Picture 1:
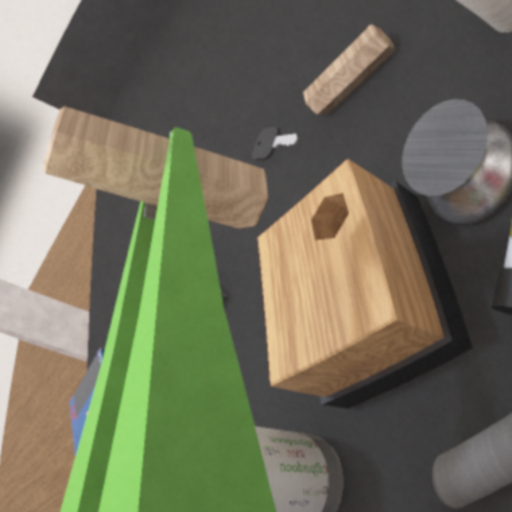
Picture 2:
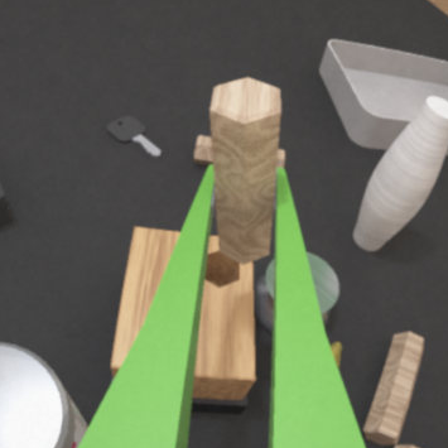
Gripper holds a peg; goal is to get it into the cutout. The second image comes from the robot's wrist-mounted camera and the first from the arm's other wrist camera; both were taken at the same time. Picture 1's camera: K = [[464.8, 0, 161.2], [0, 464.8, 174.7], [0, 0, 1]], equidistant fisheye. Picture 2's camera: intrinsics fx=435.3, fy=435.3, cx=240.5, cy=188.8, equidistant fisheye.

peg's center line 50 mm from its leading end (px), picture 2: (245, 144)
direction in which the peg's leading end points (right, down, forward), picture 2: [0.00, 0.68, 0.73]
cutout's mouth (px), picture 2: (219, 268)
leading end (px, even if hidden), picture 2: (244, 243)
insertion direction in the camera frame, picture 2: [-0.17, 0.68, 0.71]
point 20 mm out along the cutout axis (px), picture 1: (293, 198)
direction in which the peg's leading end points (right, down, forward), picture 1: [0.94, 0.28, 0.22]
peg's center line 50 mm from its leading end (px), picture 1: (107, 156)
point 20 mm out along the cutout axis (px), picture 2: (225, 244)
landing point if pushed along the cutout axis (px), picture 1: (344, 244)
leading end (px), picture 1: (254, 200)

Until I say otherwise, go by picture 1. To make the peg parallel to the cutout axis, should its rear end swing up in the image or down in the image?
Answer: up

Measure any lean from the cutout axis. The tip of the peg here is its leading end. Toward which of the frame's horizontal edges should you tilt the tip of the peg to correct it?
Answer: Toward the bottom edge
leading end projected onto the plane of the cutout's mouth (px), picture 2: (227, 299)
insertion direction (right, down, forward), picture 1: [0.86, 0.40, 0.32]

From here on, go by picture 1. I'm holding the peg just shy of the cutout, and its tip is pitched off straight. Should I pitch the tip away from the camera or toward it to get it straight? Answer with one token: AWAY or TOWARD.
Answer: AWAY

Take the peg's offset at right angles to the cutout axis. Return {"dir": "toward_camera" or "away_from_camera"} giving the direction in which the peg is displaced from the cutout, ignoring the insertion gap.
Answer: {"dir": "toward_camera"}

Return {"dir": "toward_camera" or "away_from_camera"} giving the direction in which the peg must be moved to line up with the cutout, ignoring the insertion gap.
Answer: {"dir": "away_from_camera"}
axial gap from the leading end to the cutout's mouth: 44.7 mm
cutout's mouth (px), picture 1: (329, 216)

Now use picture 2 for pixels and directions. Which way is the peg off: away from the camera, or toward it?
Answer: toward

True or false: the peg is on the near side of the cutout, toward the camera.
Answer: True
